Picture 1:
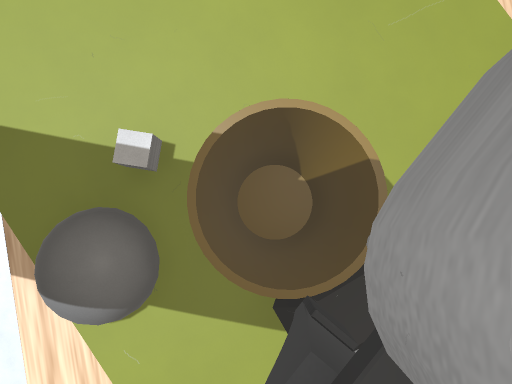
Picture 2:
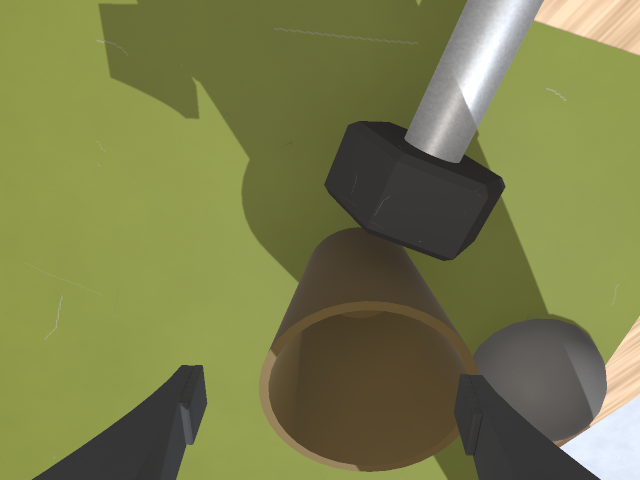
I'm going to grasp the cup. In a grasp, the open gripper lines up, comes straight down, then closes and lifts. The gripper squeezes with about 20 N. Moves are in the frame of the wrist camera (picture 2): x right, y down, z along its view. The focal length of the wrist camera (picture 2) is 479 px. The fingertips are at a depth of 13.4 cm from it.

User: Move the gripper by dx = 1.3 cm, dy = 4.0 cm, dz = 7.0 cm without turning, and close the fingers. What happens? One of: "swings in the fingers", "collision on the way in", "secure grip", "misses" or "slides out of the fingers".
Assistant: slides out of the fingers

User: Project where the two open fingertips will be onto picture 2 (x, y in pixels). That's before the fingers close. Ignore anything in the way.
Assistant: [274, 428] and [439, 434]

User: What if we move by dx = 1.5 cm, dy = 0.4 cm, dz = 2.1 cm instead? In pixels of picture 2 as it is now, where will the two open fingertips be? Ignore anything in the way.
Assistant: [266, 376] and [483, 383]

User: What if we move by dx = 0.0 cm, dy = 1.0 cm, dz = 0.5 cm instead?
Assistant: [209, 415] and [451, 424]

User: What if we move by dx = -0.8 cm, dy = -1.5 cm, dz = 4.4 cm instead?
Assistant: [212, 307] and [400, 313]

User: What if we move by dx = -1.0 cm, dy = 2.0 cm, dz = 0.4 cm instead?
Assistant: [175, 448] and [419, 457]
